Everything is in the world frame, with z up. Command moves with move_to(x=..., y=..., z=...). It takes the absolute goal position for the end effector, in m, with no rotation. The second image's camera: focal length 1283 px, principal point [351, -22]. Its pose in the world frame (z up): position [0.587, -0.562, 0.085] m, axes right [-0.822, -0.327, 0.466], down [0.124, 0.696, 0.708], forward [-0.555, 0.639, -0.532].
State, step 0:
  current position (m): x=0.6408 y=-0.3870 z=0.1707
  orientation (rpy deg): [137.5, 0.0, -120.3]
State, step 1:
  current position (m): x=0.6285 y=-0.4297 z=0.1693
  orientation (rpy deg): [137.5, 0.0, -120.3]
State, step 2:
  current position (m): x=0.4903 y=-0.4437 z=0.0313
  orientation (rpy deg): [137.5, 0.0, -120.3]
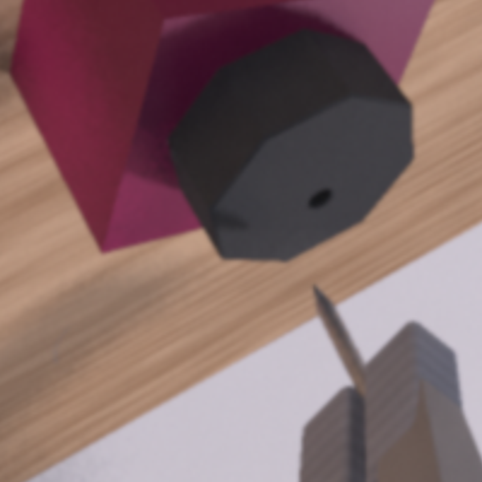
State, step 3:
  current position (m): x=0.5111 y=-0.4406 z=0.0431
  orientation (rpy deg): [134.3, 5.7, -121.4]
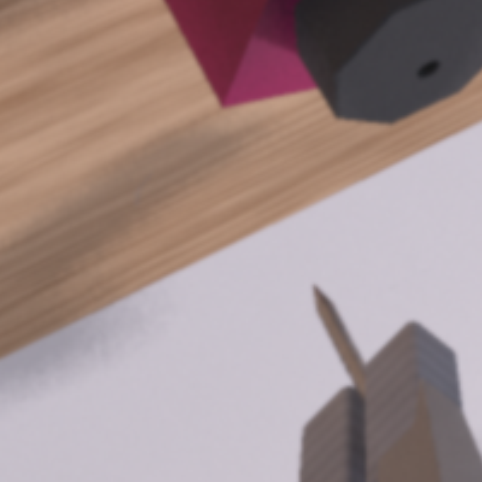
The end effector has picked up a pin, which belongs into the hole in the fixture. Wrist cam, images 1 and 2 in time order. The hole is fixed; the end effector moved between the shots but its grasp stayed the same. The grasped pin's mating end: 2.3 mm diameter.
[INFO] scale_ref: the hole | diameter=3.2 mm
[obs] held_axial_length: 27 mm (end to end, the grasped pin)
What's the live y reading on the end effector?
-0.4406 m
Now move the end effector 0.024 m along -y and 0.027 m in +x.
move_to(x=0.5381, y=-0.4646, z=0.0431)
